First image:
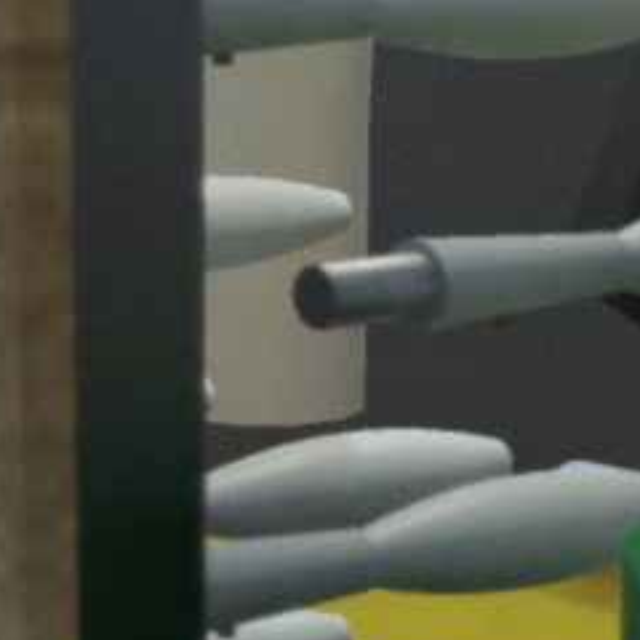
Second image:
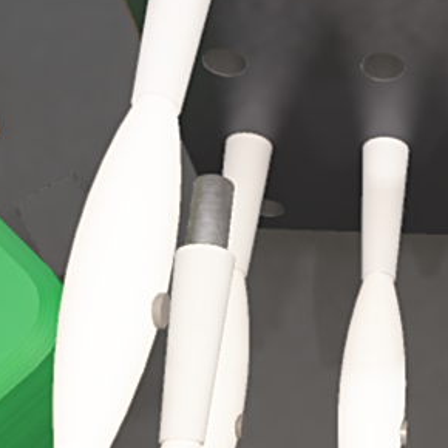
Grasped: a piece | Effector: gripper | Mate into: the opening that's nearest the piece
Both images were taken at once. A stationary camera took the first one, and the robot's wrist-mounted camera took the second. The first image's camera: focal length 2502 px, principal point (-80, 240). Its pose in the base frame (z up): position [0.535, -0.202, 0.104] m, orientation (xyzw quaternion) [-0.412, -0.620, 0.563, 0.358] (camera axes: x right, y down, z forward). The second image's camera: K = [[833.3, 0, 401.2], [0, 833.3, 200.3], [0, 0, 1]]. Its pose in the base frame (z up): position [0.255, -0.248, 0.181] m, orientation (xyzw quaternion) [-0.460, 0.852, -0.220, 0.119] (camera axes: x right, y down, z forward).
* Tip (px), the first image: (313, 297)
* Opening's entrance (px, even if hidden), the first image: (117, 313)
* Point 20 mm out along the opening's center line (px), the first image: (305, 292)
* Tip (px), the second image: (214, 184)
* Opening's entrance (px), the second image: (224, 62)
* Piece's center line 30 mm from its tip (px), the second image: (189, 381)
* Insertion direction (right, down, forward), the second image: [0.04, -0.87, 0.48]
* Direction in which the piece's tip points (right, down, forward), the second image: [0.00, -0.88, 0.48]
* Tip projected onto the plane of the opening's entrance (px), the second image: (234, 65)
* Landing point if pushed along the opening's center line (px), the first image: (107, 319)
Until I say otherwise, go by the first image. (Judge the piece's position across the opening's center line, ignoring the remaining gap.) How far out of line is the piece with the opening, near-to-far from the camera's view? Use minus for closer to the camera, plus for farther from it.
+2 mm
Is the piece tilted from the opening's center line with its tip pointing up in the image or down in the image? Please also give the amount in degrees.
0°
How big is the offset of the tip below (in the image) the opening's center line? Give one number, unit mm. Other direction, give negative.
0
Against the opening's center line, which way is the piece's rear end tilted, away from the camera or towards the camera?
Away
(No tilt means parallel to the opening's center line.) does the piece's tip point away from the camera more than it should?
no
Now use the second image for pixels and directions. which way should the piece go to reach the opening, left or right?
left
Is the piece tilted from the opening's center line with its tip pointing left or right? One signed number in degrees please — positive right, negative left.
-2
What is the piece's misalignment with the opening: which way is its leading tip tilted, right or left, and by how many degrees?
Left, 2 degrees
